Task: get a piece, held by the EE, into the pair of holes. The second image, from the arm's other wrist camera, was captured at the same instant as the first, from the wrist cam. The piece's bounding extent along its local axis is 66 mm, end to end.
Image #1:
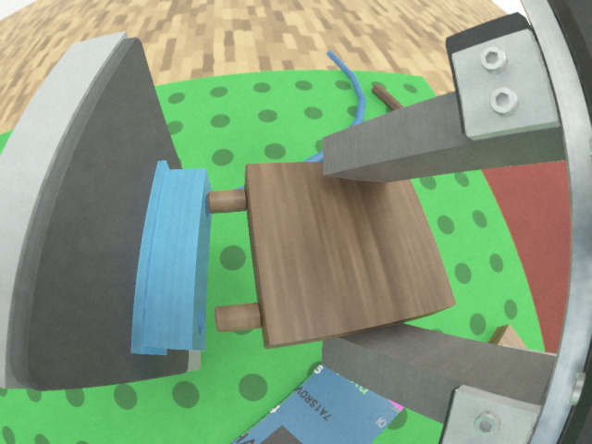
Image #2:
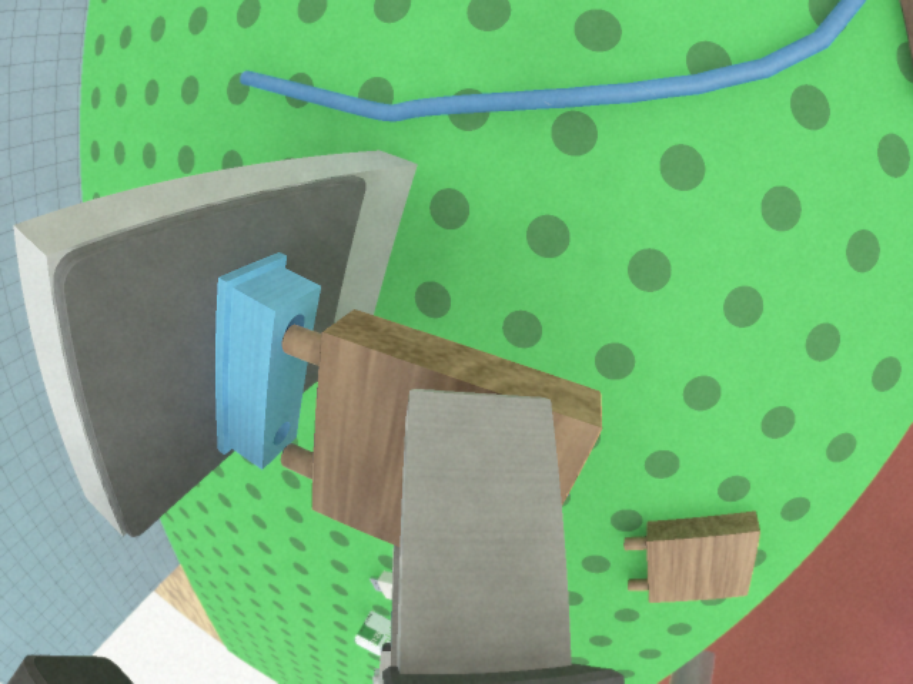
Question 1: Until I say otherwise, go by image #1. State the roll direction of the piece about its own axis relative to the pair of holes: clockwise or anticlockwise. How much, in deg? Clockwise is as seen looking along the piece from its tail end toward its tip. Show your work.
Across its tip, its midline runs from (208, 193) to (217, 332)
Matched to the pair of holes, that would run from (207, 191) to (217, 332)
So it's rolled about 3° clockwise
Answer: Clockwise, 3°
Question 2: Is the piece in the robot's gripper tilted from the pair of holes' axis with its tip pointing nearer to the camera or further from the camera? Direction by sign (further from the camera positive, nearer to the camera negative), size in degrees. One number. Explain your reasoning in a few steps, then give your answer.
If it were straight, the piece would be seen about 80° from end-on
It's seen about 86° from end-on
Its tail end leans 86 - 80 = 6° further from the camera, so its tip points nearer to the camera
Answer: -6
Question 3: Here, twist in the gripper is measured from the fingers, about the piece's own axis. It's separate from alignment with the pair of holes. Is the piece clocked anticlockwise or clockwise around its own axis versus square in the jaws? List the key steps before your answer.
Across its tip, its midline runs from (208, 193) to (217, 332)
Square in the fingers, that would run from (205, 181) to (219, 328)
So it's rolled about 27° clockwise
Answer: Clockwise
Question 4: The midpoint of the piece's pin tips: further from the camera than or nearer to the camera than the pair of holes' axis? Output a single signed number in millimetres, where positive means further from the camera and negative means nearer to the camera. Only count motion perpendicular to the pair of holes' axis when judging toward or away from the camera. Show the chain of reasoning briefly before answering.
Image #1: tip at (210, 256), pair of holes at (203, 259)
Image #2: tip at (286, 401), pair of holes at (286, 386)
Let g be the gap along the axis, d the offset away from image #1's camera, and s the offset downward in image #1
s ≈ -0.8 mm
In image #1 it looks 2.1 mm out along the axis: 0.98 g + 0.2 d = 2.1
In image #2 it looks 3.1 mm across the axis (down is positive): -0.91 d + 0.42 s = 3.1
Solving: g = 2.9 mm, d = -3.8 mm
Answer: -3.8
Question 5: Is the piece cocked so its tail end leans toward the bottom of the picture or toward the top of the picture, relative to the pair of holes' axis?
Up
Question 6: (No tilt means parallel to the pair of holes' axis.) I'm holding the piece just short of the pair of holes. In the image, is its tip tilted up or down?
Down
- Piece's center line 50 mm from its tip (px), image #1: (380, 240)
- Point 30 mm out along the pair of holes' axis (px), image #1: (309, 259)
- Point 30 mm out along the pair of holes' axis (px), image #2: (391, 447)
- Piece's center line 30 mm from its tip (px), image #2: (402, 448)
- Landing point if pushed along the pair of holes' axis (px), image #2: (277, 395)
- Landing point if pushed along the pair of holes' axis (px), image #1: (200, 256)
